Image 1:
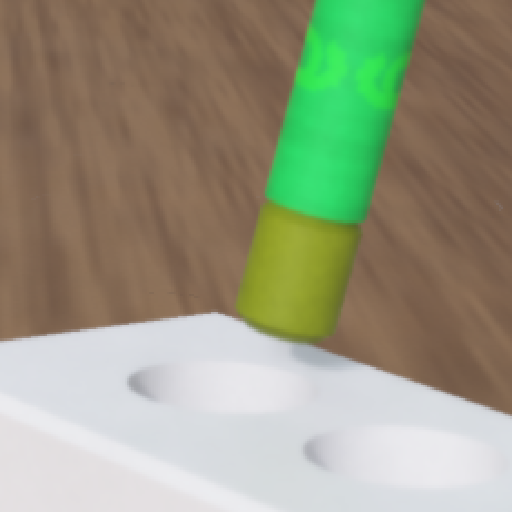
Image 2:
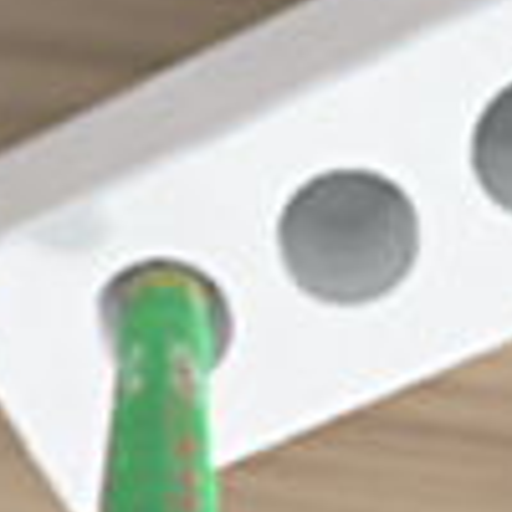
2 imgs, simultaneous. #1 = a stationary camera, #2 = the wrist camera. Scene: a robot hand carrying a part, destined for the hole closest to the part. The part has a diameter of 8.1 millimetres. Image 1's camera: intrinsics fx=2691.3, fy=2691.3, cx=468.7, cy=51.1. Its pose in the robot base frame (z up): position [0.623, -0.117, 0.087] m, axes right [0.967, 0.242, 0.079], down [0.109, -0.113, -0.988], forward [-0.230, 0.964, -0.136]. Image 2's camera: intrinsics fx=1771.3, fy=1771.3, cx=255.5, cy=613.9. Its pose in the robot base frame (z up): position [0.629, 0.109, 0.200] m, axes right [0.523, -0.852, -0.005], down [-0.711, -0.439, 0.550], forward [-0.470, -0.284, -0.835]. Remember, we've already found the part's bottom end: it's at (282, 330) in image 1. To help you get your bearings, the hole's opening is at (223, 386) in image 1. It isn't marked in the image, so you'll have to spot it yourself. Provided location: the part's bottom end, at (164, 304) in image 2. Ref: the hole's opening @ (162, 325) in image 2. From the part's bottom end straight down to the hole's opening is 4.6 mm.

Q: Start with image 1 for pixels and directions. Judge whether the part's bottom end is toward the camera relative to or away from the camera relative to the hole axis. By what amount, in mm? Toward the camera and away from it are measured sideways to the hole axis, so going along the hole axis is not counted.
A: 1 mm away
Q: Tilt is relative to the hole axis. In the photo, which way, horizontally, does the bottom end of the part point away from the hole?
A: Left
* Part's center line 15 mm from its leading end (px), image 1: (331, 147)
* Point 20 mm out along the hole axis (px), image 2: (152, 413)
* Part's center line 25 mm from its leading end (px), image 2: (161, 370)
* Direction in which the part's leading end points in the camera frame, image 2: [-0.04, -0.39, 0.92]
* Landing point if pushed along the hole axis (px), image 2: (166, 286)
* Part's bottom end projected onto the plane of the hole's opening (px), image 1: (278, 387)
